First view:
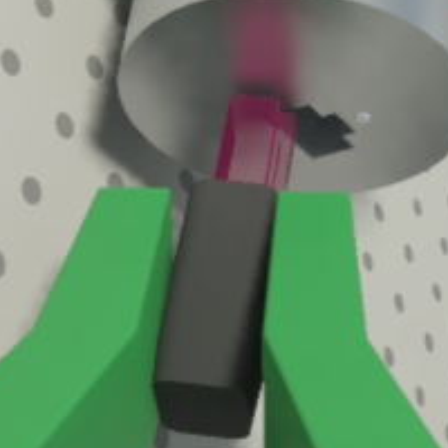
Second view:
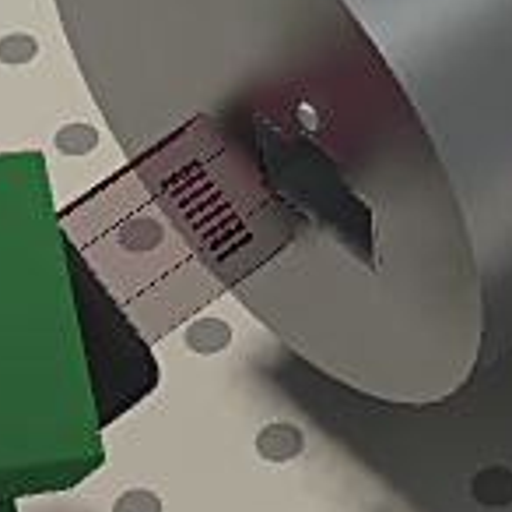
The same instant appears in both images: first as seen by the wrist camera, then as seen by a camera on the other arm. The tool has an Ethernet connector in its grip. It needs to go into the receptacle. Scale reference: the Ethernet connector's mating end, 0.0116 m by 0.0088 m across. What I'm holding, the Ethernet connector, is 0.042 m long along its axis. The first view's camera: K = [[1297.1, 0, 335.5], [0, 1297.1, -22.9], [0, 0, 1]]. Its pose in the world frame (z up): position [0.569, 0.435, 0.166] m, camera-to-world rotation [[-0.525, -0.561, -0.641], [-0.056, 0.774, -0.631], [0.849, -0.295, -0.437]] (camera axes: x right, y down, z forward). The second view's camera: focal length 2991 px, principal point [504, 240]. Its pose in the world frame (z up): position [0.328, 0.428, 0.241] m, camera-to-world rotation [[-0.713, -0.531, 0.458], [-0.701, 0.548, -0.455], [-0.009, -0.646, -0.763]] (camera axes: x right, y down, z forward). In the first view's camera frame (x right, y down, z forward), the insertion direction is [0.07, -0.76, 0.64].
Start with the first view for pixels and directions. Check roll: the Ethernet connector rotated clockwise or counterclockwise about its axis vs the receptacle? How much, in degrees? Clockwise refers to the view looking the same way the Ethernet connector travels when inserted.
Clockwise, 32°
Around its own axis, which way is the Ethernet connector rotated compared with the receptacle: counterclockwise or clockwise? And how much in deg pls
Clockwise, 32°
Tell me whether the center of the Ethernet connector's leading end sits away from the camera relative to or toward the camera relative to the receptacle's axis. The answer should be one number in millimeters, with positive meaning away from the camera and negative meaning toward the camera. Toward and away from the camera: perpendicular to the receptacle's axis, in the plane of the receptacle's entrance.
-3.8
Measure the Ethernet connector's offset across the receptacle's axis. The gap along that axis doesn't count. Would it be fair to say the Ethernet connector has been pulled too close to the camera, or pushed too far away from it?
pulled
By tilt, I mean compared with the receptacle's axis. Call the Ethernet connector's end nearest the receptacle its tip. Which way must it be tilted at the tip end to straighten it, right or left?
left
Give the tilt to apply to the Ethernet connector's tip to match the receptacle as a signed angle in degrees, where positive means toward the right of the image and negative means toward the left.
-3°
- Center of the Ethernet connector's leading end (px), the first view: [257, 118]
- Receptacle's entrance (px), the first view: [311, 132]
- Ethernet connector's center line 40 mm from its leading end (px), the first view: [204, 397]
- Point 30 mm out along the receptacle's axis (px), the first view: [292, 330]
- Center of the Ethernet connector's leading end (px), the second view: [240, 183]
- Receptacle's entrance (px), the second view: [317, 195]
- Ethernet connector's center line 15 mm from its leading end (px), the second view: [83, 295]
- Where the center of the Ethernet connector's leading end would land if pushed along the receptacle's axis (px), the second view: [252, 175]
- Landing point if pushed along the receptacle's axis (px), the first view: [258, 111]
